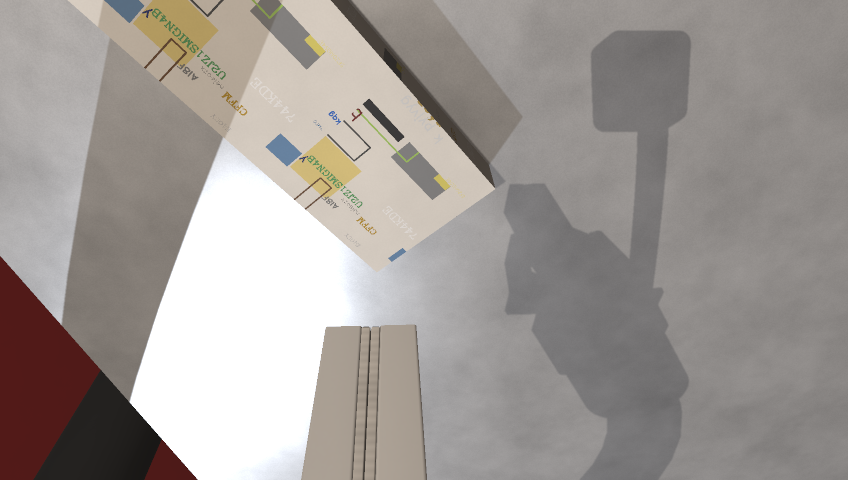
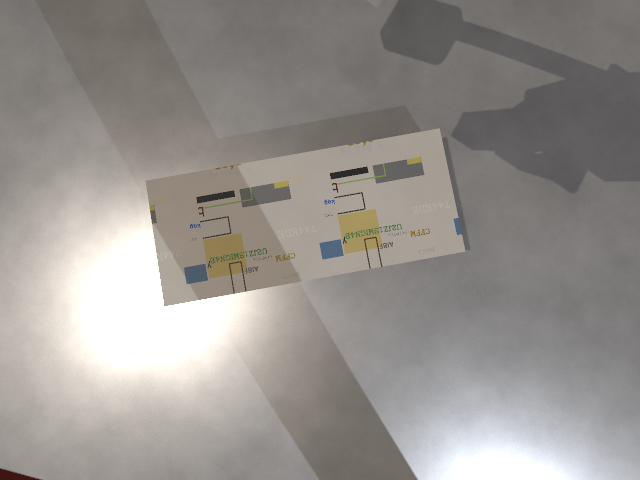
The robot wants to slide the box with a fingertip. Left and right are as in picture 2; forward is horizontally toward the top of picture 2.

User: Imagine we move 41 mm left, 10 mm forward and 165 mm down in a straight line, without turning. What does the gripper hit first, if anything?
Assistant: Nothing
